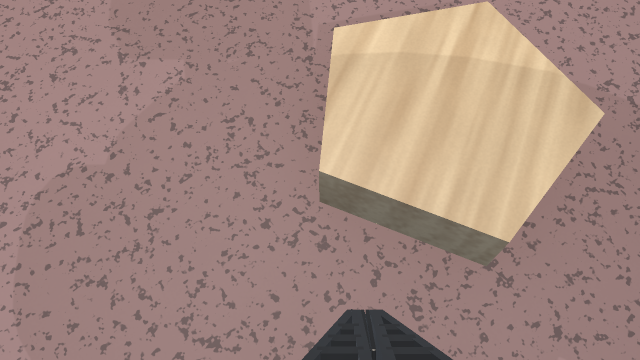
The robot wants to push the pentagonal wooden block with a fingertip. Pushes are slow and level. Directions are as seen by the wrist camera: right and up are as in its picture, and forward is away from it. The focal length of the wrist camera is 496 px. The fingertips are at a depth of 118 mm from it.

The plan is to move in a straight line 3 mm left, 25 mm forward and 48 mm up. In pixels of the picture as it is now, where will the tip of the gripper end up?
(346, 143)

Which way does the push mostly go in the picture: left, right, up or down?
up

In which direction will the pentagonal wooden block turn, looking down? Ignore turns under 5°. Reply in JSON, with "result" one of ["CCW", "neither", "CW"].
{"result": "CW"}
